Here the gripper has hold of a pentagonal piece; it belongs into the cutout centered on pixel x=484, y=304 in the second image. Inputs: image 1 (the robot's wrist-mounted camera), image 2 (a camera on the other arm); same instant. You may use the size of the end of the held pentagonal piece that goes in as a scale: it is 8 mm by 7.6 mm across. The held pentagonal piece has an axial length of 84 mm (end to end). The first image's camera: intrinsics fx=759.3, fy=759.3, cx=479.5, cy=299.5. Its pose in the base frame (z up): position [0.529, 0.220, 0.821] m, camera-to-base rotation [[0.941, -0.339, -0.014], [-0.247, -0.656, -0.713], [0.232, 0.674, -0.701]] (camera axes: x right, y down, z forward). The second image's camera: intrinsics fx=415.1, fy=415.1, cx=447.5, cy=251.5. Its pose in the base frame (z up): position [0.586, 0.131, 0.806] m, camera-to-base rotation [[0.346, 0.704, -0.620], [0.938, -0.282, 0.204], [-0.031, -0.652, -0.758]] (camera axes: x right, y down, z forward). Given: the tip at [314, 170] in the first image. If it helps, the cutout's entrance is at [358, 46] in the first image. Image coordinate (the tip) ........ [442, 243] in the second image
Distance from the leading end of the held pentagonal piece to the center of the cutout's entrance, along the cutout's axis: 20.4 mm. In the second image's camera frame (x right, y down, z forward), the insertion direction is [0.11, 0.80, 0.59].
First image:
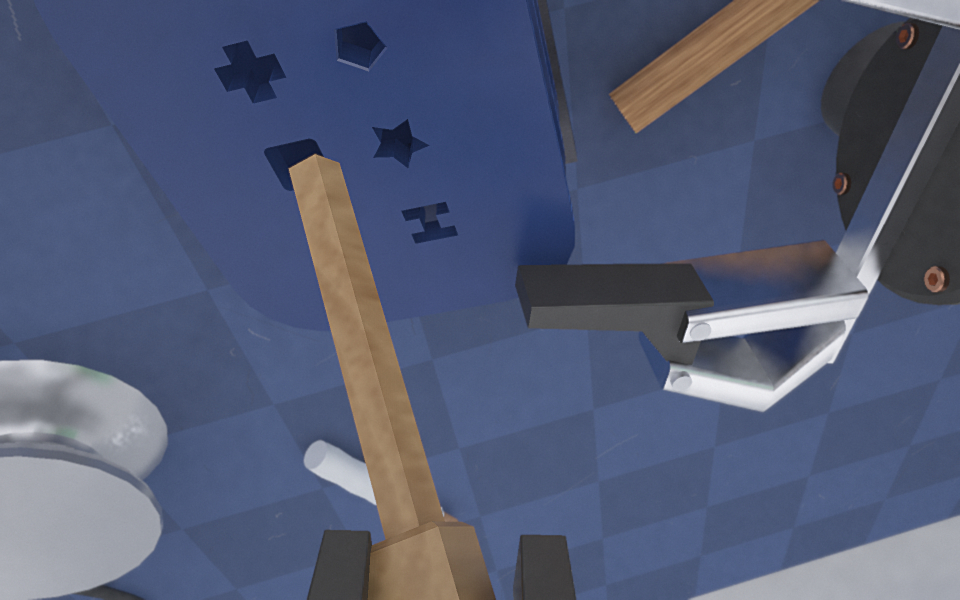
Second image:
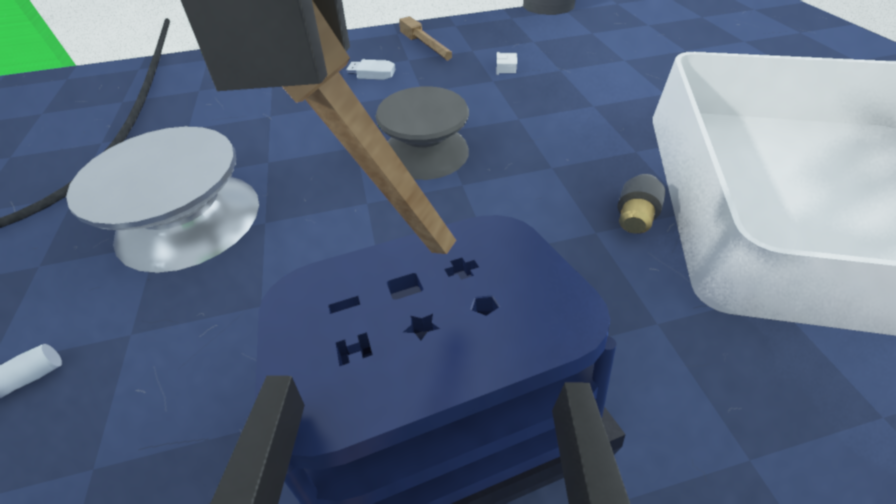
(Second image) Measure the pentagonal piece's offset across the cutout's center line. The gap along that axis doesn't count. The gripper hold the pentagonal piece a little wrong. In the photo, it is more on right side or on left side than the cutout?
Left side
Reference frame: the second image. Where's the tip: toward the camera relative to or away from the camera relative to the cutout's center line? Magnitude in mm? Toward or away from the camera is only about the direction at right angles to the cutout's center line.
5.7 mm away
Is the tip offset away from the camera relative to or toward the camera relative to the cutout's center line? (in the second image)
away
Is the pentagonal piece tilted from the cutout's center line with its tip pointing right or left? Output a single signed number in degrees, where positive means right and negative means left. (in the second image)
+17
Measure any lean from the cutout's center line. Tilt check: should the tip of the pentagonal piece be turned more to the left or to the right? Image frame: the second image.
left
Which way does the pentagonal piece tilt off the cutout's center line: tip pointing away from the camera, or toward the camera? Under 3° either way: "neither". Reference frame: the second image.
away
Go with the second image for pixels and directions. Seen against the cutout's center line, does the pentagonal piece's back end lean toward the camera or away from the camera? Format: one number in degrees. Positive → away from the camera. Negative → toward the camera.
-19
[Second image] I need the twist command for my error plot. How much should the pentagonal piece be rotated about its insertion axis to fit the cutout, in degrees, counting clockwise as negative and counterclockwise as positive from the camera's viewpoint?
-11°
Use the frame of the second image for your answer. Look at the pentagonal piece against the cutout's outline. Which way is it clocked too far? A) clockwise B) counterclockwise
B
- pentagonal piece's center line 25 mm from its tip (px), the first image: [352, 309]
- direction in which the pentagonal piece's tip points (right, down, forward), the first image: [-0.31, -0.87, 0.38]
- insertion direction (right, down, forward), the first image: [-0.01, -0.73, 0.68]
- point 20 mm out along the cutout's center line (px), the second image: [480, 252]
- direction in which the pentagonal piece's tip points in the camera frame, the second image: [0.38, 0.50, 0.78]
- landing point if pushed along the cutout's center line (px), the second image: [450, 295]
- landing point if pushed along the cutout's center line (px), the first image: [330, 98]
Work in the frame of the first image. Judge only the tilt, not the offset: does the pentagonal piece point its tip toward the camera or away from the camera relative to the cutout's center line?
toward
